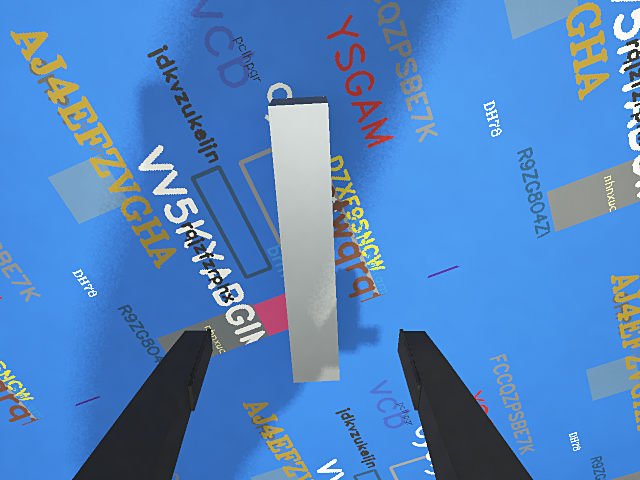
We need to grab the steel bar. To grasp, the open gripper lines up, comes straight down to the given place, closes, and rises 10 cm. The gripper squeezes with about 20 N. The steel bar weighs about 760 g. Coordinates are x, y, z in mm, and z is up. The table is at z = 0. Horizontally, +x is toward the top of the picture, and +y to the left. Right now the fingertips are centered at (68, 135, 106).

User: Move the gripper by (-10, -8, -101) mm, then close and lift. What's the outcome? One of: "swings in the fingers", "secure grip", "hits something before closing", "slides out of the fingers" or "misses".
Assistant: secure grip

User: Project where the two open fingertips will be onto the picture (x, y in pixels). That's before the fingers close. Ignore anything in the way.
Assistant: (264, 240) and (377, 241)
